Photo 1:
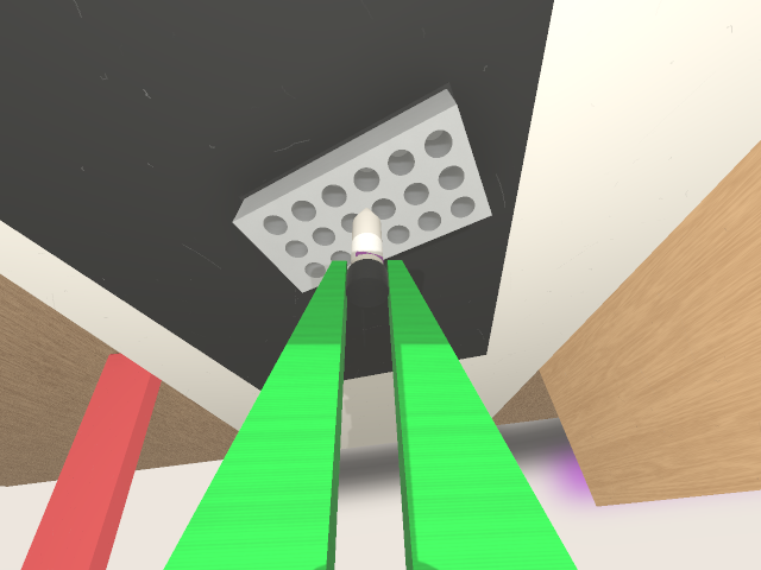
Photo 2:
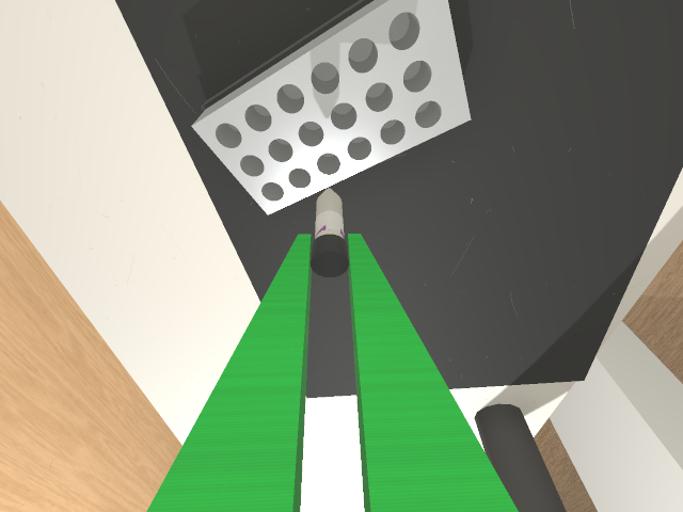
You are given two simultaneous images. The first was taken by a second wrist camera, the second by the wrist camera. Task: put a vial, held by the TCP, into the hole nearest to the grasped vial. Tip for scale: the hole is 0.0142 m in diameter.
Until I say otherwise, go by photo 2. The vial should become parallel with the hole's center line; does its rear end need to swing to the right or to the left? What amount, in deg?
right, 0.1°
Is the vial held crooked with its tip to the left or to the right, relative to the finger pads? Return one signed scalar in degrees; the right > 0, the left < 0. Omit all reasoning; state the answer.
0.0
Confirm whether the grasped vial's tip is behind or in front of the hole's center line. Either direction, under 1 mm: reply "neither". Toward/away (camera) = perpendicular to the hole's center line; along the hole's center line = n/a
neither
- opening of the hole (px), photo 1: [366, 180]
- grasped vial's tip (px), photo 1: [366, 210]
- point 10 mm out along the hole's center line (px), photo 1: [366, 189]
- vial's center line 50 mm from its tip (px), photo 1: [367, 284]
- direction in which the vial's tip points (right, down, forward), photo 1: [-0.03, -0.69, 0.72]
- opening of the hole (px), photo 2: [328, 164]
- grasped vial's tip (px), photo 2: [329, 190]
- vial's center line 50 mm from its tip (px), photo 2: [329, 256]
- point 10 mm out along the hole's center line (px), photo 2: [328, 172]
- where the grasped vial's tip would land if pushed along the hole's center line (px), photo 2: [328, 163]
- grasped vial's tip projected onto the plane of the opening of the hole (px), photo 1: [366, 180]
